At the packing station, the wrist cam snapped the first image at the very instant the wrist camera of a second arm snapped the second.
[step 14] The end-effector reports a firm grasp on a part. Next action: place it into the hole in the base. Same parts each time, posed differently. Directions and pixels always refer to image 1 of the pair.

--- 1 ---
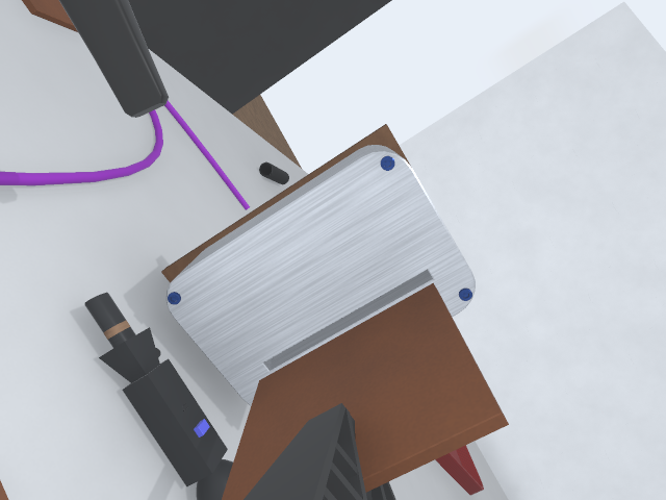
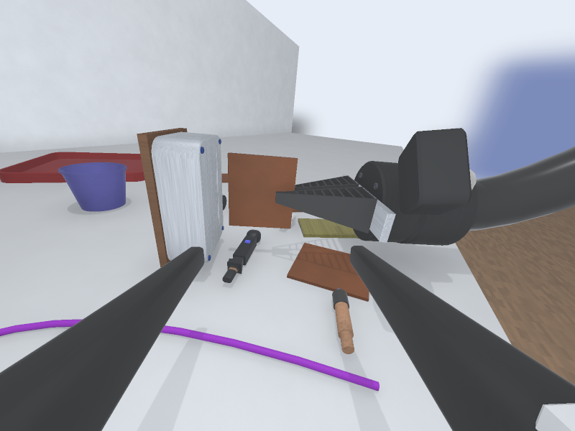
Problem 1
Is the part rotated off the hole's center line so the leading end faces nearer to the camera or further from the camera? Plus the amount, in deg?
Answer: 0 degrees
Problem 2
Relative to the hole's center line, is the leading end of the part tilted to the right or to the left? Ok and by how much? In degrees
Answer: 0 degrees
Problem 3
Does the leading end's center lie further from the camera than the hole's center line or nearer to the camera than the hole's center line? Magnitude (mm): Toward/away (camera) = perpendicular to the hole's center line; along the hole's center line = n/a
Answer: 0 mm
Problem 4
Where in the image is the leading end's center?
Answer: (345, 337)

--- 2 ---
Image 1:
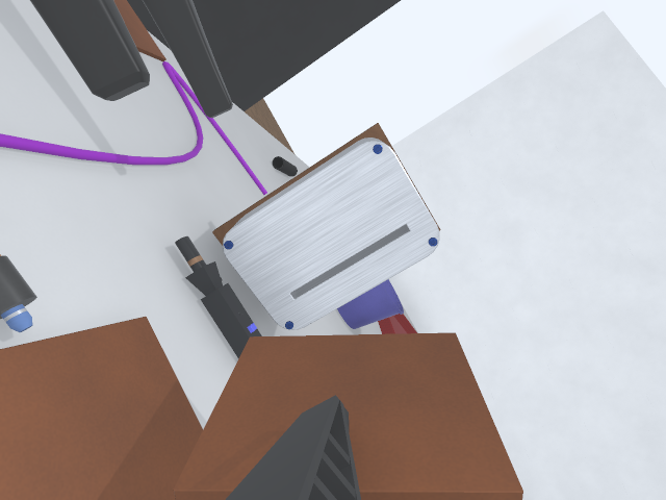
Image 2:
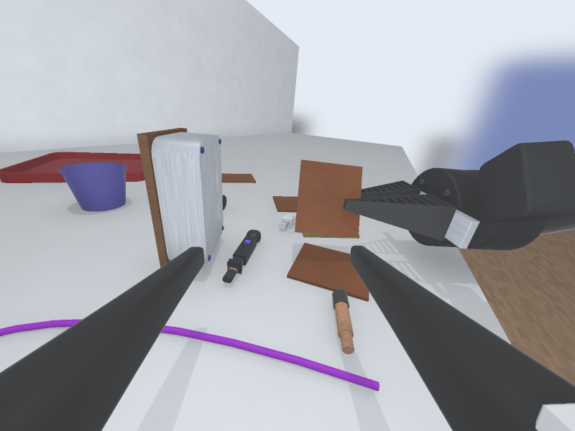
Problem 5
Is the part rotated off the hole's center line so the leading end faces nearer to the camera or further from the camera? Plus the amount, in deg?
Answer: 0 degrees
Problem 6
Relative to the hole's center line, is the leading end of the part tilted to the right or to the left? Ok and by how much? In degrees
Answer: 2 degrees right
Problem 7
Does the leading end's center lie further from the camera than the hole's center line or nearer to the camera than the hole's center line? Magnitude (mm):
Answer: 0 mm
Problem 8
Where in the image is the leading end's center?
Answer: (351, 338)

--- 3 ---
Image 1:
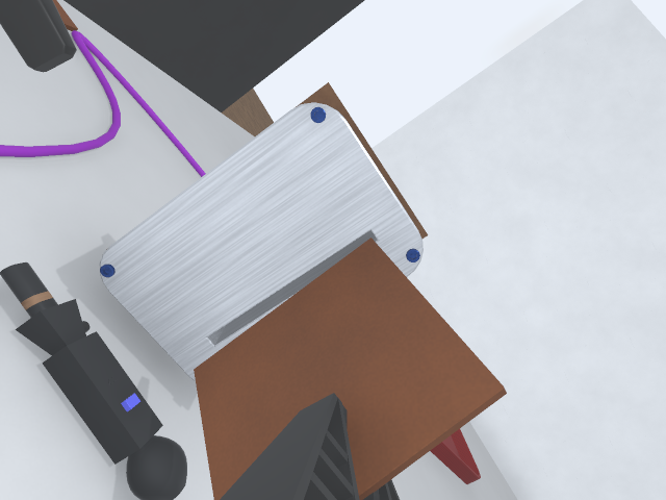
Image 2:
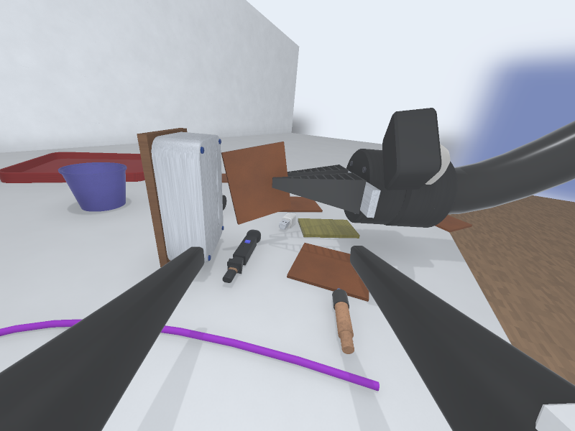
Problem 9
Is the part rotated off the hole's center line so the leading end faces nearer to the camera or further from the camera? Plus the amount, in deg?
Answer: 8 degrees nearer
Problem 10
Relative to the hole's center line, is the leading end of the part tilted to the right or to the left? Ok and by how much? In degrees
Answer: 27 degrees left
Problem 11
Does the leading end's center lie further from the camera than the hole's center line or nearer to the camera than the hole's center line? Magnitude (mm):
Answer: 0 mm
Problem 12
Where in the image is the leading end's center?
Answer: (285, 305)
